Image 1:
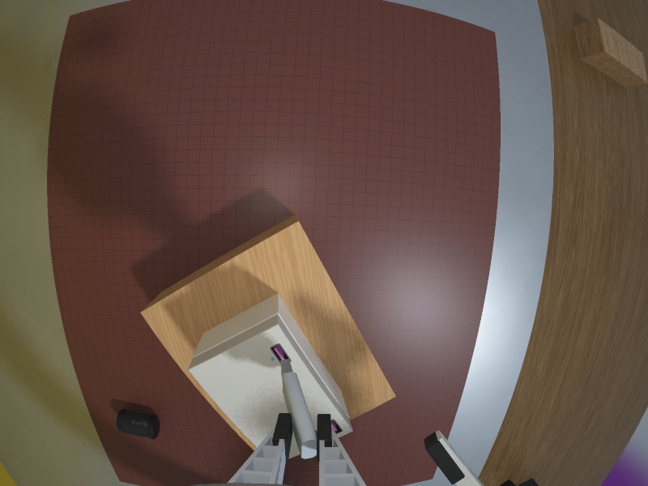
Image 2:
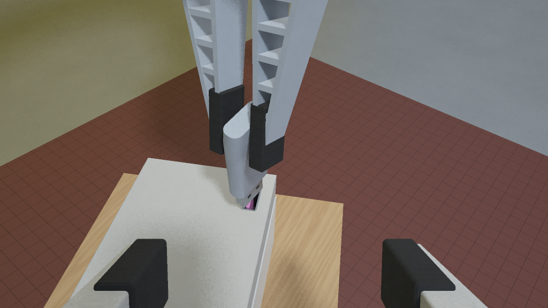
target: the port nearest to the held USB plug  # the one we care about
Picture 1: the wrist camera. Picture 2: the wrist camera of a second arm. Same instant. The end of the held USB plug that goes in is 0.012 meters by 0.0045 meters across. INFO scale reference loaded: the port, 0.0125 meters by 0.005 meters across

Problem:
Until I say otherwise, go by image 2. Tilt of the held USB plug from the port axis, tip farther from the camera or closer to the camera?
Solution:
farther
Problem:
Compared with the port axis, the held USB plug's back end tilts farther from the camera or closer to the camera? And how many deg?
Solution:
closer, 16°
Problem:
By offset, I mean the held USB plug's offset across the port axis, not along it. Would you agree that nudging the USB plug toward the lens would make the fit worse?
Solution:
Yes
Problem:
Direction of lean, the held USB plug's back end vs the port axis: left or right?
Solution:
left
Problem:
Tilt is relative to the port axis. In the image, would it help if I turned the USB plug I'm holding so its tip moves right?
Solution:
No
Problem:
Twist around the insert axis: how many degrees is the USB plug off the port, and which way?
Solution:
29°, clockwise
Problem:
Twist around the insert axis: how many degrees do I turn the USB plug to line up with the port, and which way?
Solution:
29°, counterclockwise
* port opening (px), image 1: [280, 354]
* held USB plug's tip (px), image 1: [284, 366]
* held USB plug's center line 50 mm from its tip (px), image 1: [308, 445]
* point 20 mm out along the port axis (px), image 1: [281, 374]
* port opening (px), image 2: [251, 198]
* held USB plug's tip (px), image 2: [249, 195]
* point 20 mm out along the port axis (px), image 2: [252, 164]
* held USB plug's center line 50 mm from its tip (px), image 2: [245, 123]
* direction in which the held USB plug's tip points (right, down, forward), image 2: [-0.02, 0.54, 0.84]
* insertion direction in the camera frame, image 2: [-0.04, 0.76, 0.65]
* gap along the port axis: 6.5 mm
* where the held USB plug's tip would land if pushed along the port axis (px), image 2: [249, 205]
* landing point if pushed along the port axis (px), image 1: [284, 360]
